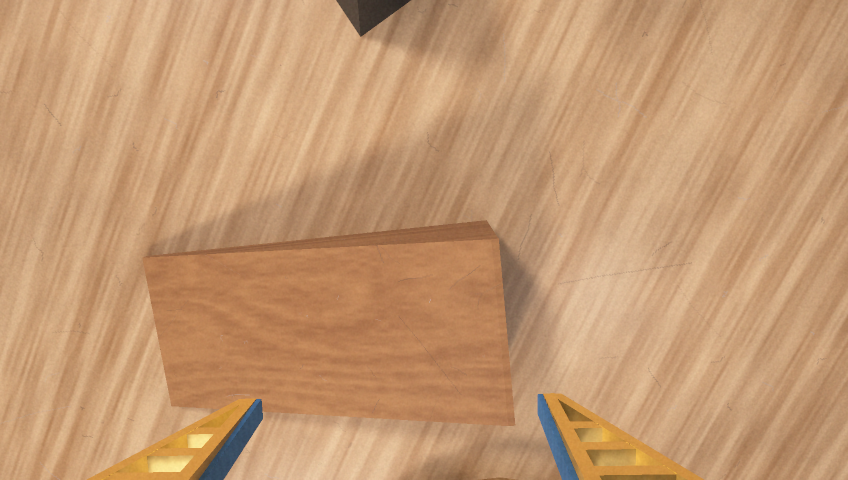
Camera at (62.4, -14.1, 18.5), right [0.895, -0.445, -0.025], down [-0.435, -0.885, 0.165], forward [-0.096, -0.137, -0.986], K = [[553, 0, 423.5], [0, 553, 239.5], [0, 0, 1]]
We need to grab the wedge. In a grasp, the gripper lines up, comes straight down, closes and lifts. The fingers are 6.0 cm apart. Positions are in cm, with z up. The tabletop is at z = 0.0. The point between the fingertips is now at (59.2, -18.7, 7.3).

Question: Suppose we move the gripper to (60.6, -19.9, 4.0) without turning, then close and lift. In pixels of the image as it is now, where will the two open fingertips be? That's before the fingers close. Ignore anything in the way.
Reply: (362, 368) and (579, 364)

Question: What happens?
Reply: The fingers miss it, and close on air.
